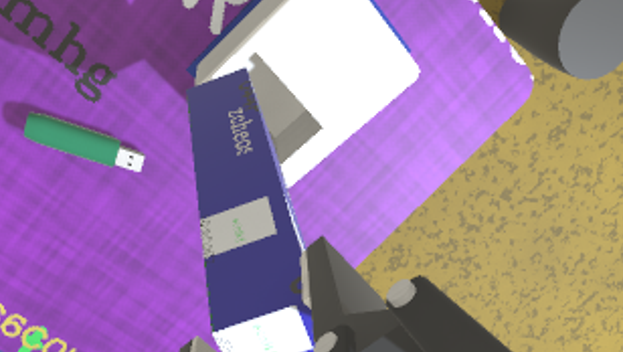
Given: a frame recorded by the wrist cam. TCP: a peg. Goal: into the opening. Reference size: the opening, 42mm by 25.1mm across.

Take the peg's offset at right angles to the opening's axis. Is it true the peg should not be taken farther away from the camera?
No
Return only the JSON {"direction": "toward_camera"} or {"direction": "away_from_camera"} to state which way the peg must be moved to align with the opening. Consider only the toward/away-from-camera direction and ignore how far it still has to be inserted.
{"direction": "away_from_camera"}
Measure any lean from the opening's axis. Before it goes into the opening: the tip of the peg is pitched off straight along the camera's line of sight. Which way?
Toward the lens
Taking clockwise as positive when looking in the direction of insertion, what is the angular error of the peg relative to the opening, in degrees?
24°
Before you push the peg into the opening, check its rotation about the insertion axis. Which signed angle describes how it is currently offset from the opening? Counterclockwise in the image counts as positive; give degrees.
-24°
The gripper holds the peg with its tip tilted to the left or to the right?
The tip is tilted to the left.
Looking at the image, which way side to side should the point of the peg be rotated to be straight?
Right
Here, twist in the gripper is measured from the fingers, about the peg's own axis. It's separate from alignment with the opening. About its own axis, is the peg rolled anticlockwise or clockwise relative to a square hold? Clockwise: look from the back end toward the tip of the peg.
clockwise
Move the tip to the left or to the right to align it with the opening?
right
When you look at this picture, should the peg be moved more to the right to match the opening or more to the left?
right
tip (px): (235, 127)
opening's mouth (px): (268, 111)
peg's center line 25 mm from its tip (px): (241, 158)
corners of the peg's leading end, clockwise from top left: (186, 89), (246, 66), (279, 161), (225, 181)
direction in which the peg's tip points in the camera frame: [-0.15, -0.65, 0.74]
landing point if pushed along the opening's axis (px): (234, 107)
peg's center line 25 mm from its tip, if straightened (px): (235, 152)
